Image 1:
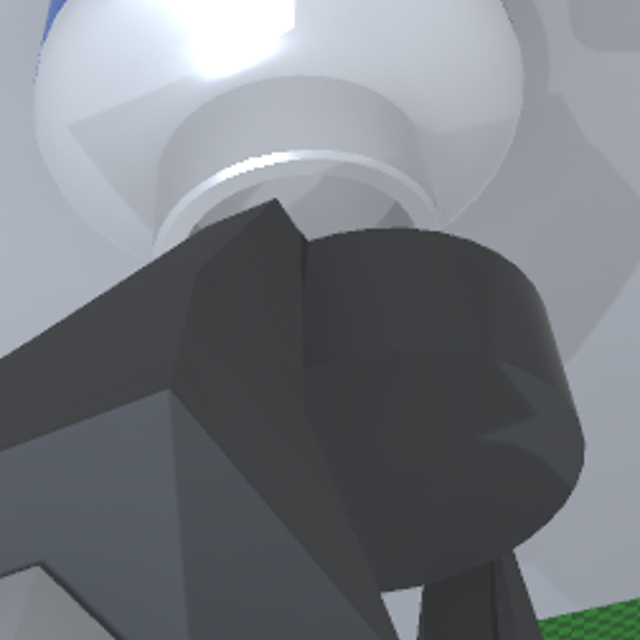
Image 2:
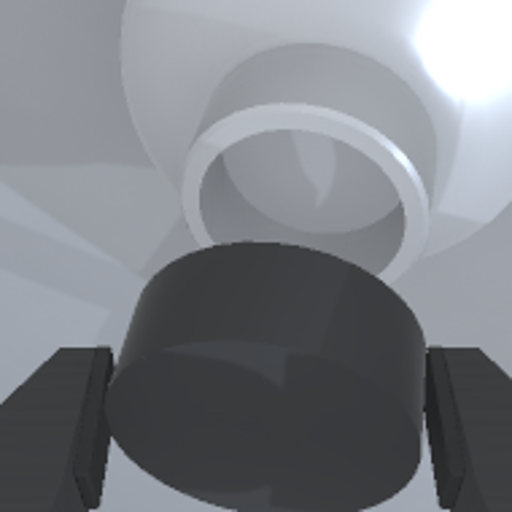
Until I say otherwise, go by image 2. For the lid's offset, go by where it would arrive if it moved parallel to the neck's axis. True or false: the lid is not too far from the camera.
False
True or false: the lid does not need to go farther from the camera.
True
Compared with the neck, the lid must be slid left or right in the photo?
Left
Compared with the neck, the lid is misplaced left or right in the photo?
Right
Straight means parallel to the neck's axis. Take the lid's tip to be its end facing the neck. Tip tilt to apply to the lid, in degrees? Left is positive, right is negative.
-2.8°
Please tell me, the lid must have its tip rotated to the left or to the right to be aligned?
To the right.
